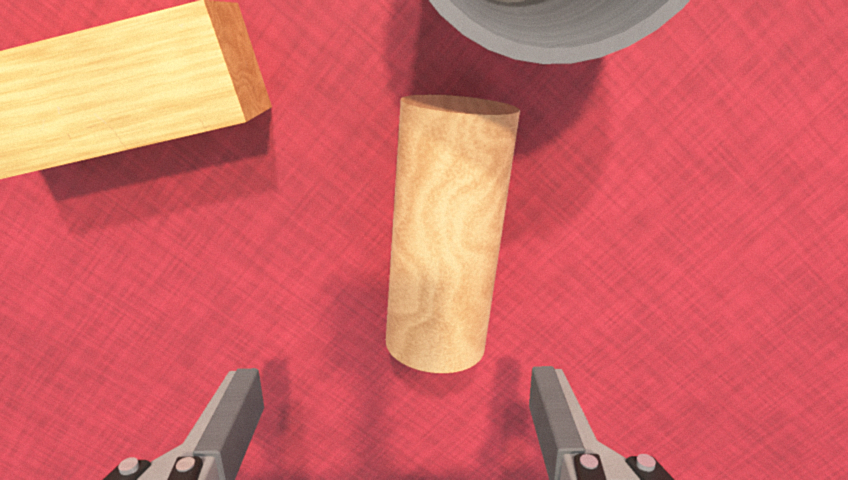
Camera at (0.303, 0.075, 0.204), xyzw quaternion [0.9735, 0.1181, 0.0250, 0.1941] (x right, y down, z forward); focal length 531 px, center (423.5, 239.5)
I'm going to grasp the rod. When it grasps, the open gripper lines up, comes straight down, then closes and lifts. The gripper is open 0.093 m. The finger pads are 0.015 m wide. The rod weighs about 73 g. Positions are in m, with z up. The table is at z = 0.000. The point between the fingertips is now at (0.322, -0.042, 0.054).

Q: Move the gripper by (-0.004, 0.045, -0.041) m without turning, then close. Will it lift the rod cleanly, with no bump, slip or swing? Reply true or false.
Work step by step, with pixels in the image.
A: Open fingertips: (296, 226) and (537, 224)
Their height above the table: 0.013 m
Way in: clear.
The fingers overlap it by 0.028 m from their tips.
Width at the pads: 0.040 m
Once gripped, the pads press on it head-on.
Weight: about 73 g
Center of mass: (446, 234), 0.001 m horizontally from the middle of where it's gripped
The pads can hold that.
Answer: true
